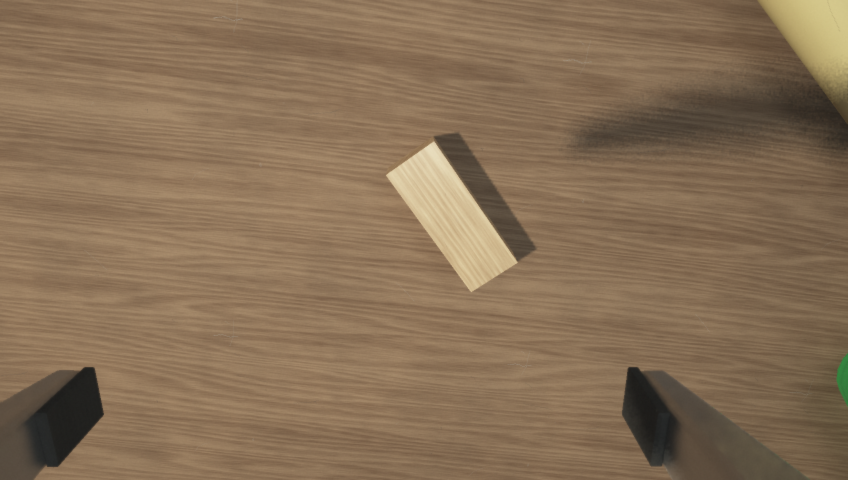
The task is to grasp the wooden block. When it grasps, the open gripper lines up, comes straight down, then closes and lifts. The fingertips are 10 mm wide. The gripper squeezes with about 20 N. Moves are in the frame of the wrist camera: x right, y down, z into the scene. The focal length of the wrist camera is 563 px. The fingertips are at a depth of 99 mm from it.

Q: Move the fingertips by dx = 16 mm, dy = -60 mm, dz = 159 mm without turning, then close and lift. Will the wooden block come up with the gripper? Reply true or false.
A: true
